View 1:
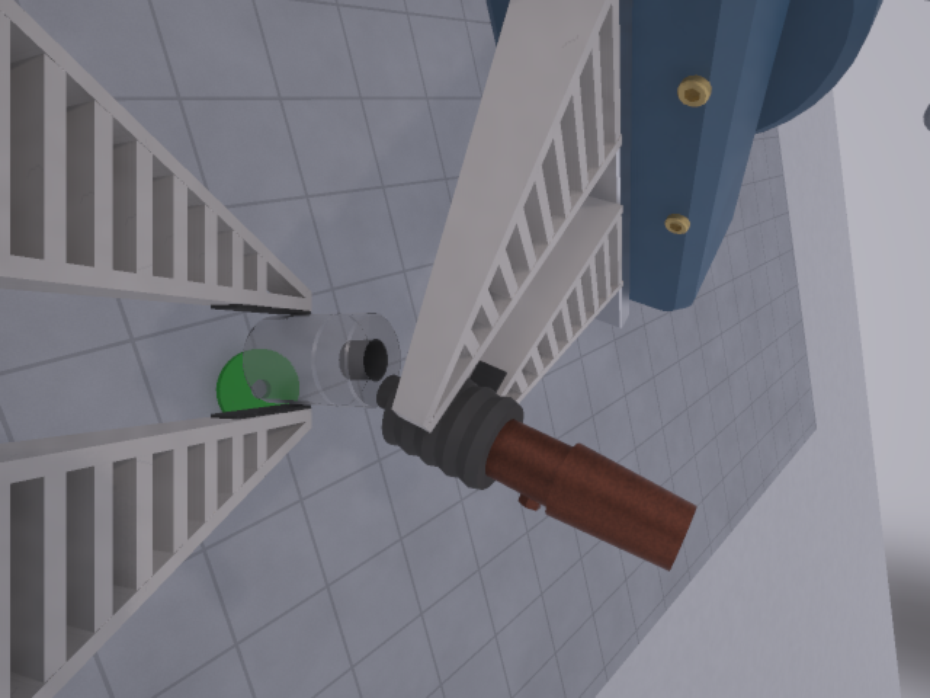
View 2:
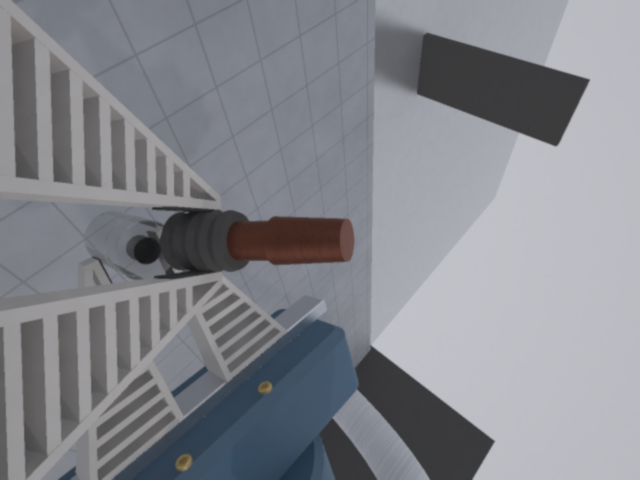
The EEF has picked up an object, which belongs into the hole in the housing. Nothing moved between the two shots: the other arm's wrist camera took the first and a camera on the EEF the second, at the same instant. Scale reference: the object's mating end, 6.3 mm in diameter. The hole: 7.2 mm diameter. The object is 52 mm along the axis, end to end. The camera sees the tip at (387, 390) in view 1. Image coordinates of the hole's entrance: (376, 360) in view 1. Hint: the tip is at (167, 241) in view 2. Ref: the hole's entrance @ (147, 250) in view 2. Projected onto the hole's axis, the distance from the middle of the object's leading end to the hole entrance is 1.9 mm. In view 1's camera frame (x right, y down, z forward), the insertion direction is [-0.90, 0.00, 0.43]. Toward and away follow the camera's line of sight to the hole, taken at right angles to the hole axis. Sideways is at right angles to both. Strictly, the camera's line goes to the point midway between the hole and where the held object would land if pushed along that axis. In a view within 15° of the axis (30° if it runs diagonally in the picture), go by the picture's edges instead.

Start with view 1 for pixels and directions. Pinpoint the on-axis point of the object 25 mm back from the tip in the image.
(511, 452)

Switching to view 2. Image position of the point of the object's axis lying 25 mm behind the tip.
(244, 240)

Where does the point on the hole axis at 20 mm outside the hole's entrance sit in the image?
(185, 266)

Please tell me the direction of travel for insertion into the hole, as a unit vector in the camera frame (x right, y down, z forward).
[-0.73, -0.16, 0.66]

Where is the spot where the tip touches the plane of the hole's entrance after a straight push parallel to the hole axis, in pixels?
(164, 240)

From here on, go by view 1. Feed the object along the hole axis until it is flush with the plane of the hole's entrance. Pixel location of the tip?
(378, 390)

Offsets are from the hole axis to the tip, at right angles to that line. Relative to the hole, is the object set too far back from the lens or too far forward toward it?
Too far back from the lens, 0.9 mm.

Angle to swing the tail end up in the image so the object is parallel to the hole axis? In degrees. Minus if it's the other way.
21

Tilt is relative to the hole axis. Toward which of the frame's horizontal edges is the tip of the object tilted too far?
Toward the top edge

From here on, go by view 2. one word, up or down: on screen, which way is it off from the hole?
up

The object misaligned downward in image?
No
